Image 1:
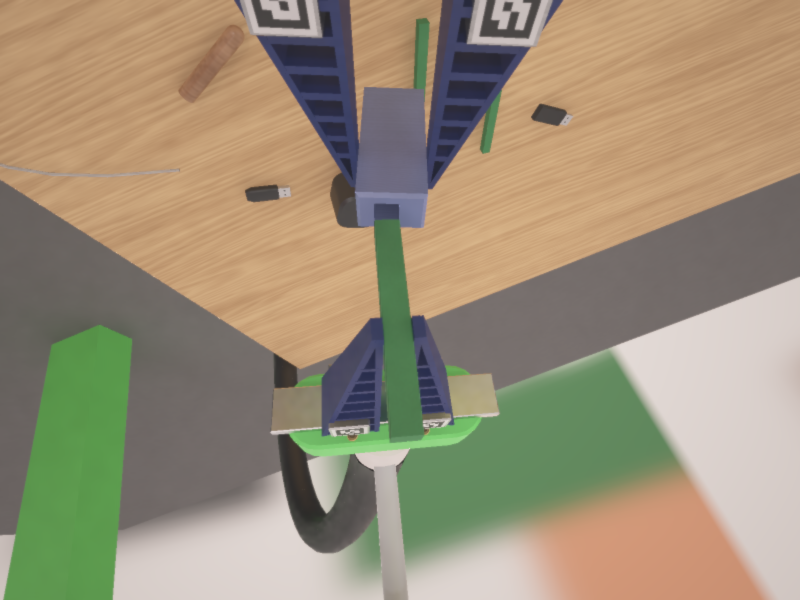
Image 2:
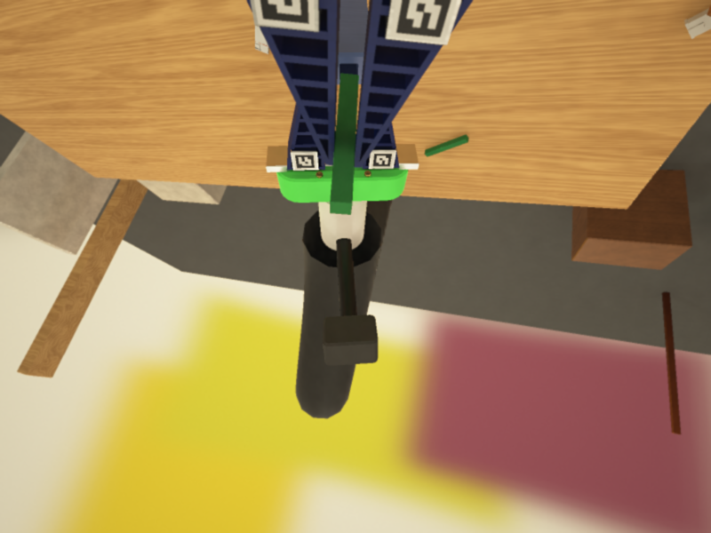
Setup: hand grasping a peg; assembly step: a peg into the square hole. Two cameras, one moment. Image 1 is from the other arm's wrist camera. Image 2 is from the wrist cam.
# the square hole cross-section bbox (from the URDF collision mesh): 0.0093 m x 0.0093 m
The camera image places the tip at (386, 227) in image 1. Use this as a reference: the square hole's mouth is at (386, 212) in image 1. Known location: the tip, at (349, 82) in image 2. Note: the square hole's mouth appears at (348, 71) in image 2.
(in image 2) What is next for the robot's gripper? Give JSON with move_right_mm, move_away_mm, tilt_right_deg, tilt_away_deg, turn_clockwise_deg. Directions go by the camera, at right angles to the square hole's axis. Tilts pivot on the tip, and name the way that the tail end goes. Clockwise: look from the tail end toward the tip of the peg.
{"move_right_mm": 0.1, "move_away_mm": 0.1, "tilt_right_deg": 5, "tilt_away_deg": 2, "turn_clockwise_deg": -2}
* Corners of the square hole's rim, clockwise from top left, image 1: (373, 203), (399, 204), (399, 221), (374, 220)
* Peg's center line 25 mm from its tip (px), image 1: (392, 288)
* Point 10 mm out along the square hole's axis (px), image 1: (386, 234)
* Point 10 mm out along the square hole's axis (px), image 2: (349, 86)
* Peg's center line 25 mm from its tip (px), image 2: (346, 120)
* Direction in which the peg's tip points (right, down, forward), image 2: [0.04, -0.91, 0.42]
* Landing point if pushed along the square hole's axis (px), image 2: (348, 71)
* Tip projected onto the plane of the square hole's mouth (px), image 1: (387, 212)
